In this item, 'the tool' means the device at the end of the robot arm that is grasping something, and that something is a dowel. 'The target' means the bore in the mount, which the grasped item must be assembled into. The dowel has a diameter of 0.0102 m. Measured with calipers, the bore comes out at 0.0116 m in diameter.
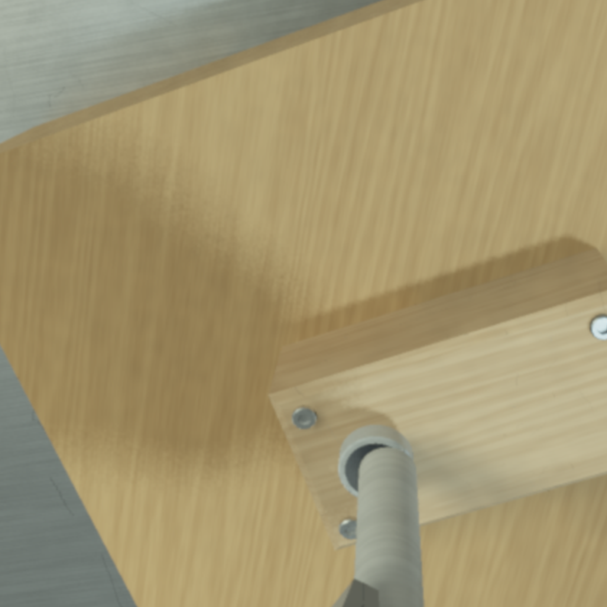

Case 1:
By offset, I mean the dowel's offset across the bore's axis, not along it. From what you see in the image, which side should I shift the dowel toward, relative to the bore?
The left

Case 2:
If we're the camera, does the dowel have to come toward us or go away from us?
away from us

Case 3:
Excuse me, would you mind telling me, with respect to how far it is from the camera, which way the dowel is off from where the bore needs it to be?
Too near the camera

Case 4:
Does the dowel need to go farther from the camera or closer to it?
Farther from the camera, by 3.7 mm.

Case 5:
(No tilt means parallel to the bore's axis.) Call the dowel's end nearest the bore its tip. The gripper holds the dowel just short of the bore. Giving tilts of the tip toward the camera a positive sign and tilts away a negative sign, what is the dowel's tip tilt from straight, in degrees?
+2.2°

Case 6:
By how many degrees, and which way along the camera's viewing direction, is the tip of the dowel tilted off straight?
2.2° toward the camera
